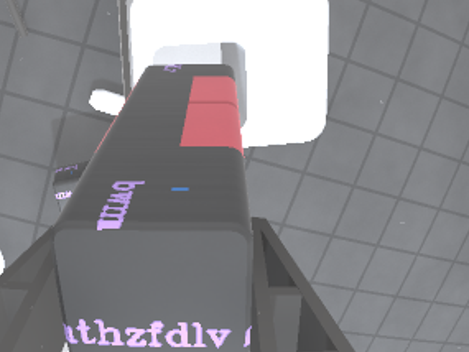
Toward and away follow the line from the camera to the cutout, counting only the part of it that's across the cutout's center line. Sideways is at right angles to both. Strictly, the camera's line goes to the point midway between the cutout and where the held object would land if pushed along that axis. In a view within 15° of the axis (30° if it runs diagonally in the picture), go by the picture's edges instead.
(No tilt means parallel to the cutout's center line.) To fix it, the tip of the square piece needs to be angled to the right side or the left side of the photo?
It needs to be angled to the left side.
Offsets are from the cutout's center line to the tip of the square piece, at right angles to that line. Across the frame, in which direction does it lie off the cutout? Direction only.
left
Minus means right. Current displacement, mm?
7.5 mm
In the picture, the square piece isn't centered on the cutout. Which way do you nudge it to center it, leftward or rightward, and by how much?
Rightward, 7.5 mm
